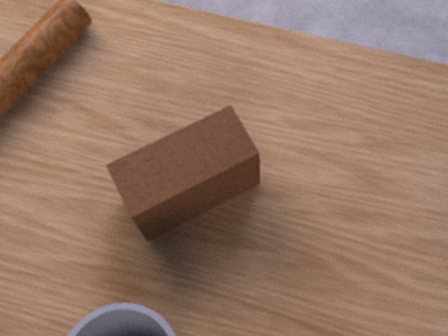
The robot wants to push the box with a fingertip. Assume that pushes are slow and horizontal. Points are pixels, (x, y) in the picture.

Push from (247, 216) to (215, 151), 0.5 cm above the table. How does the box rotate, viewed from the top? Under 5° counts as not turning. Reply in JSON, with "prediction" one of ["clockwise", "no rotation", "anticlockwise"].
{"prediction": "anticlockwise"}

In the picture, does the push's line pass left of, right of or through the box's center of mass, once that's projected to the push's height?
Right of it

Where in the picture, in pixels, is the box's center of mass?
(188, 175)
